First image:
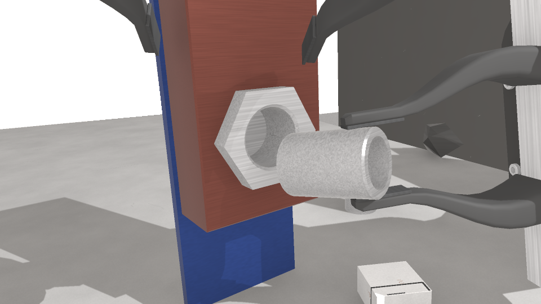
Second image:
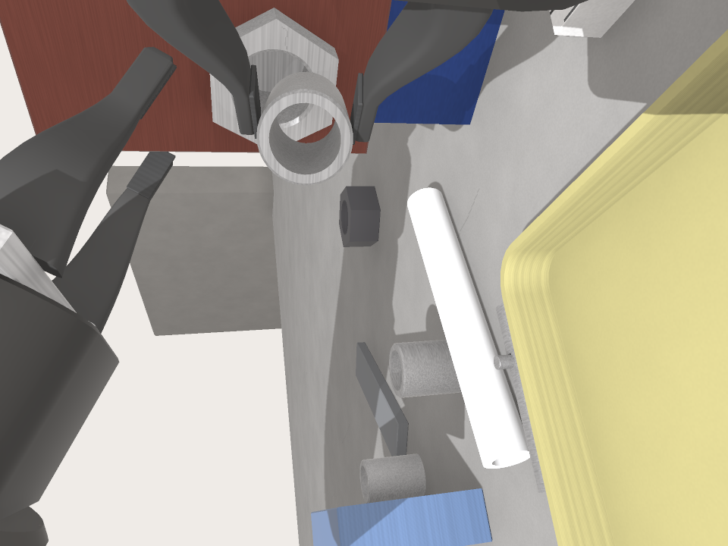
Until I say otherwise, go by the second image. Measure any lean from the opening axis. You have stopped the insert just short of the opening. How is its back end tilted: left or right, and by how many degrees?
Left, 4°
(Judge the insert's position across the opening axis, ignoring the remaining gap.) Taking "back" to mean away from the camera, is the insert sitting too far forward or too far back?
too far back
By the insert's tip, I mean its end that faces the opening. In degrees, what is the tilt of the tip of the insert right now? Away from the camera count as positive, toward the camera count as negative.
+20°
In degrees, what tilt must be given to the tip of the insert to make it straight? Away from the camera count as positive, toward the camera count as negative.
-20°
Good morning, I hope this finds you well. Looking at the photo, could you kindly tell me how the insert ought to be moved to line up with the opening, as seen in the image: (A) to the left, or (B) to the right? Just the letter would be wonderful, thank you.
A
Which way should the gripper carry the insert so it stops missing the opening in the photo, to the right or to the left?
It should carry it to the left.
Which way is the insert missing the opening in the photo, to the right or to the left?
It's missing it to the right.
